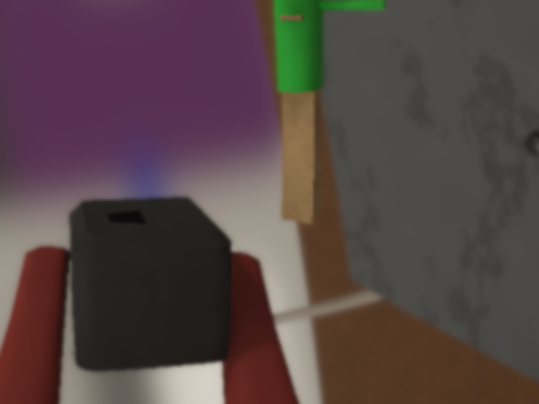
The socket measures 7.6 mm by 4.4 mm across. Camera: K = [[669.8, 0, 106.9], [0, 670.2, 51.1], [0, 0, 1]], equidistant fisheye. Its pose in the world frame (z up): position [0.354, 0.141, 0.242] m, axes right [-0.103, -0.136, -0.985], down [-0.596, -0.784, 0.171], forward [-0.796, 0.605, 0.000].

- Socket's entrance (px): (126, 217)
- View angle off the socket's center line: 76°
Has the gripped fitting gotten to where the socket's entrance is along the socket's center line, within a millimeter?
Yes
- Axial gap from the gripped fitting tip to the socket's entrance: 0 mm
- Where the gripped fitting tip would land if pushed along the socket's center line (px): (300, 218)
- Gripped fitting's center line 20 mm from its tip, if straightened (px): (301, 53)
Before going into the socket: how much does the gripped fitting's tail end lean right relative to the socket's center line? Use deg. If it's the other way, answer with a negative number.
0
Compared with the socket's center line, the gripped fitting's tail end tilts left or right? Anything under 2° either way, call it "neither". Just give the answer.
neither
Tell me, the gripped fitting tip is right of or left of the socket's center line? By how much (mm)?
Right, 22 mm
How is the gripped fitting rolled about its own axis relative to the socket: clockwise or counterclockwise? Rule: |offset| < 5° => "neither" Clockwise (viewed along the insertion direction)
Clockwise
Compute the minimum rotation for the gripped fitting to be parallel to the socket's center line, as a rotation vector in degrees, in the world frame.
[0, 1, 2]
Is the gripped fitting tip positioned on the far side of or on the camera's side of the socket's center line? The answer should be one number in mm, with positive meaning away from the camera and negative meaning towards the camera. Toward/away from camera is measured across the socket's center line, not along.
-1
